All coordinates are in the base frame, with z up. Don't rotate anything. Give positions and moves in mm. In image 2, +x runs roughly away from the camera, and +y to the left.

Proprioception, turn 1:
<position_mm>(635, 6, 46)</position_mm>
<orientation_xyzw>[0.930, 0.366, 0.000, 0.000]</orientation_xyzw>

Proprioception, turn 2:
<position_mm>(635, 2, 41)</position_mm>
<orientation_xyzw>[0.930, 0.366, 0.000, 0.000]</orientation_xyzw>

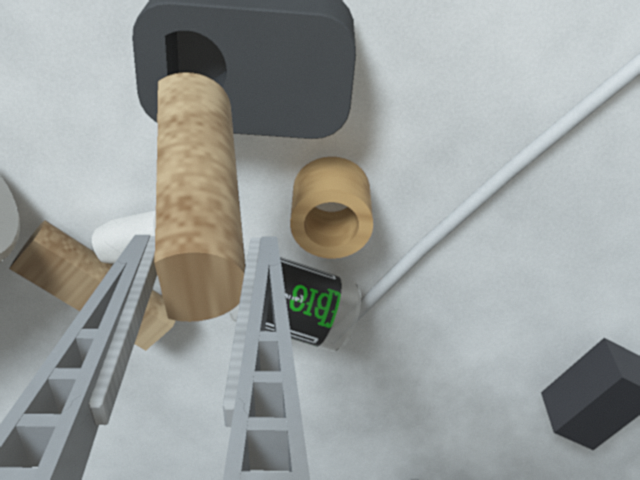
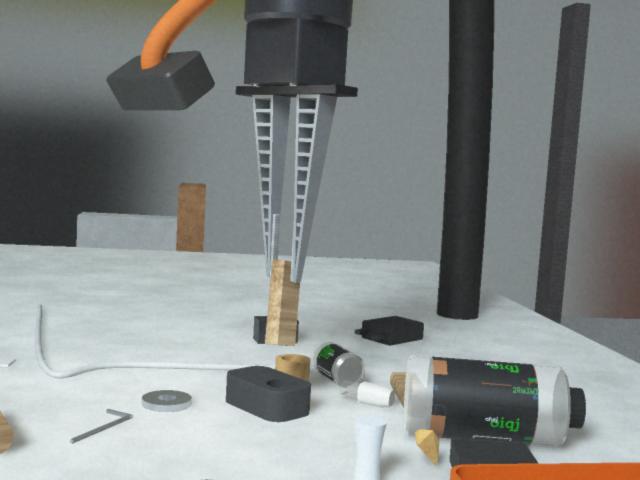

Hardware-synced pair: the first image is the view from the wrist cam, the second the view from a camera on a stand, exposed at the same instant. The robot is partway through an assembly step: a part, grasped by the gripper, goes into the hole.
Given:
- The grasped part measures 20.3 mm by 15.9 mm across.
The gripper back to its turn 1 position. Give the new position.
(635, 6, 46)

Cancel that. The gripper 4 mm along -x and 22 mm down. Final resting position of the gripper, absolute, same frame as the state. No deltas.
(631, 2, 19)
